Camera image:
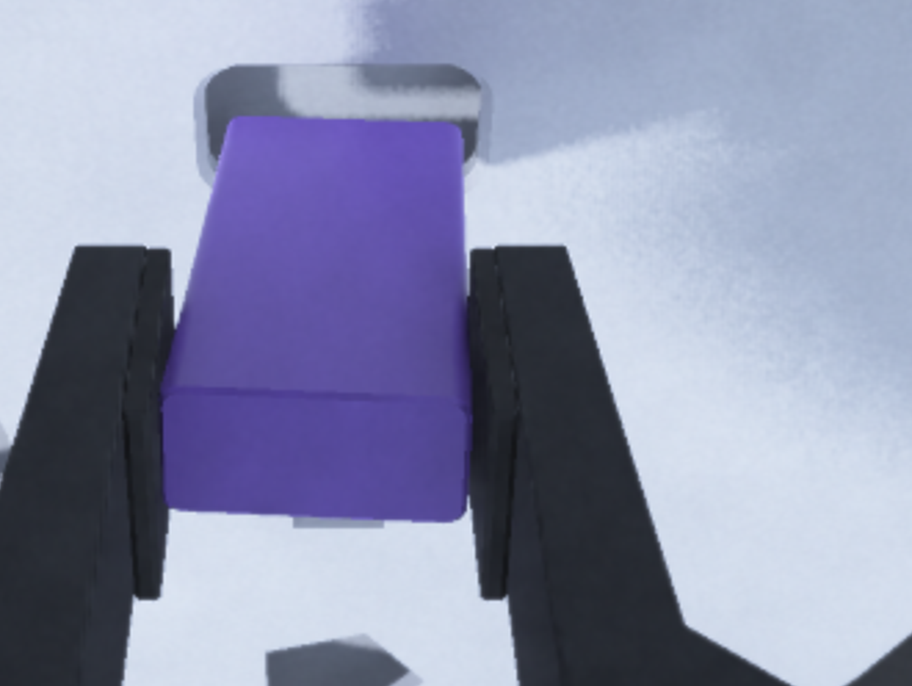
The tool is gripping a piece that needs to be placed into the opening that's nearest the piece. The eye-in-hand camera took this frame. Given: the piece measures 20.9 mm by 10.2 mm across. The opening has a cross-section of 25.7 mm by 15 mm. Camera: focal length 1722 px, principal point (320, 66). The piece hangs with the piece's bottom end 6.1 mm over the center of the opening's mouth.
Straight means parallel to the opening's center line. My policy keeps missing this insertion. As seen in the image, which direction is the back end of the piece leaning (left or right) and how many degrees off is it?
Left, 3 degrees
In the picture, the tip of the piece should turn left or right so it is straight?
left
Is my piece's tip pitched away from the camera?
Yes.
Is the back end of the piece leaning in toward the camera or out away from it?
toward
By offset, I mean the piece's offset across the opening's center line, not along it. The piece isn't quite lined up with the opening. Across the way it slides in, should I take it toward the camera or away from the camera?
away
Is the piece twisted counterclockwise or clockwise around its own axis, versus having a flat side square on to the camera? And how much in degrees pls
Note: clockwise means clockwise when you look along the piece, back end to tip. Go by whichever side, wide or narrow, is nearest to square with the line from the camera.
5 deg counterclockwise
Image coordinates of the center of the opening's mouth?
(342, 134)
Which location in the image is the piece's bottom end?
(344, 168)
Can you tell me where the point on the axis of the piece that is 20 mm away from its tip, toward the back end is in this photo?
(332, 281)
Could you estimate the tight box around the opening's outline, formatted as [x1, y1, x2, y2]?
[201, 71, 485, 193]
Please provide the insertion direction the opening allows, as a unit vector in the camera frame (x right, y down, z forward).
[0.00, -0.62, 0.78]
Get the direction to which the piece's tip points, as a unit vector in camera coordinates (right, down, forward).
[0.06, -0.39, 0.92]
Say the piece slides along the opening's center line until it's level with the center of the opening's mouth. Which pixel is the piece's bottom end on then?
(343, 124)
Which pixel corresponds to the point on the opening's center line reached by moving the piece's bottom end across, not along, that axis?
(343, 178)
